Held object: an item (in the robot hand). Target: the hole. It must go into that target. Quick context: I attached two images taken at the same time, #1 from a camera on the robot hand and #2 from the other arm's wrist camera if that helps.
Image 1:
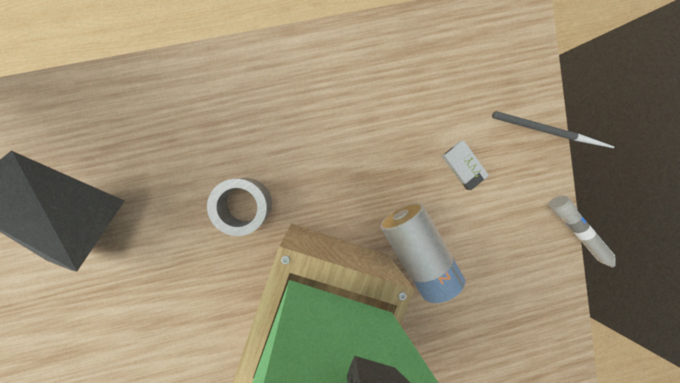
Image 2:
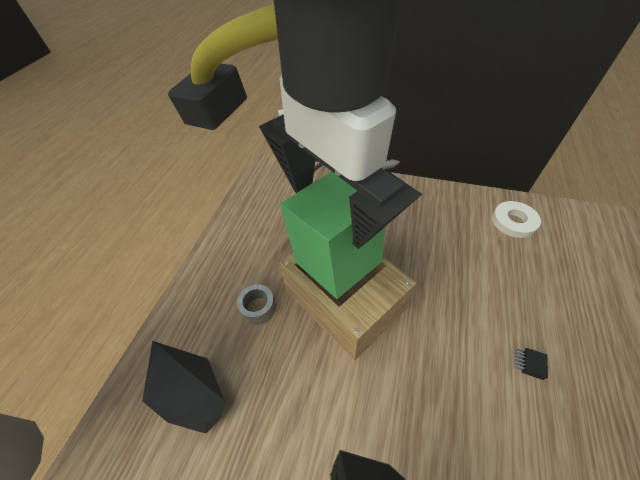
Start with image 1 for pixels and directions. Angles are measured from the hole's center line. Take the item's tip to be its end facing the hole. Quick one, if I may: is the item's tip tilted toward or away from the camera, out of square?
Away
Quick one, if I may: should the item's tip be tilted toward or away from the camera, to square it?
Toward
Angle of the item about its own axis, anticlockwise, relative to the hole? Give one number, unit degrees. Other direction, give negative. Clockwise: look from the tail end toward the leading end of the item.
-1
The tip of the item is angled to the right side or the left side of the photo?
It is angled to the left side.
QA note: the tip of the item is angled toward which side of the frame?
Left
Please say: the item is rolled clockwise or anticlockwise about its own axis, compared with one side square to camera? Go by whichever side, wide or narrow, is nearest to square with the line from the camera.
Clockwise
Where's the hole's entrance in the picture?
(325, 341)
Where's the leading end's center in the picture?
(323, 349)
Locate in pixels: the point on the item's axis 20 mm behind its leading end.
(325, 377)
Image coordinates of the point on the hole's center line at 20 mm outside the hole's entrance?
(326, 370)
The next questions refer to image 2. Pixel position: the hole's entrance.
(339, 265)
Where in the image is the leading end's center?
(338, 262)
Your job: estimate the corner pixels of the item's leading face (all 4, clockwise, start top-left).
(296, 263), (339, 231), (382, 261), (337, 299)
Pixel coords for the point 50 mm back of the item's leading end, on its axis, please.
(334, 224)
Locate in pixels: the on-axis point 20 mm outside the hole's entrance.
(339, 253)
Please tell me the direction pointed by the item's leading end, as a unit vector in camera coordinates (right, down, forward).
[0.11, 0.65, 0.75]
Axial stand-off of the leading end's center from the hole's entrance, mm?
6.6 mm
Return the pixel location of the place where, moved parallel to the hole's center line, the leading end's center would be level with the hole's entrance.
(338, 266)
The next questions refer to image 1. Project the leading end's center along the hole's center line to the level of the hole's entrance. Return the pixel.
(323, 340)
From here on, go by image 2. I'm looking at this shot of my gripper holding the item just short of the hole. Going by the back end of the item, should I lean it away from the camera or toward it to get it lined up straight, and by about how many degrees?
Toward the camera, 4°
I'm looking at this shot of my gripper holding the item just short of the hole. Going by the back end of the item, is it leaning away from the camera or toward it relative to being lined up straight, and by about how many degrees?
Away from the camera, 4°
